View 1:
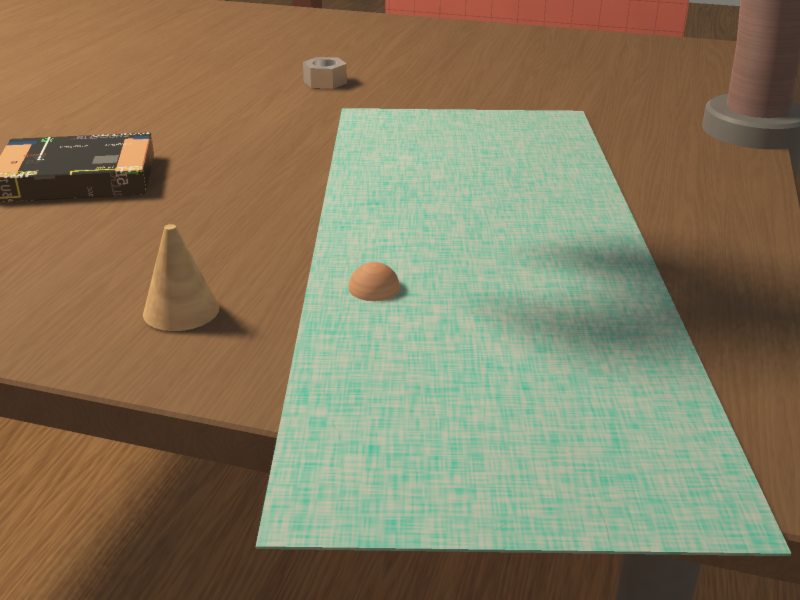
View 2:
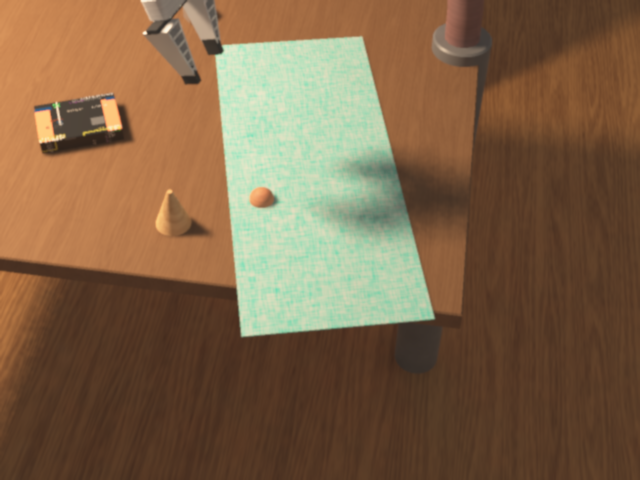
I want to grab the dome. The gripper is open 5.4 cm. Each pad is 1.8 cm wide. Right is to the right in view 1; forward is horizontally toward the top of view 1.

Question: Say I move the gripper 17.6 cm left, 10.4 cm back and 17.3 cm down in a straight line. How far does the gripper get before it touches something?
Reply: About 25.9 cm
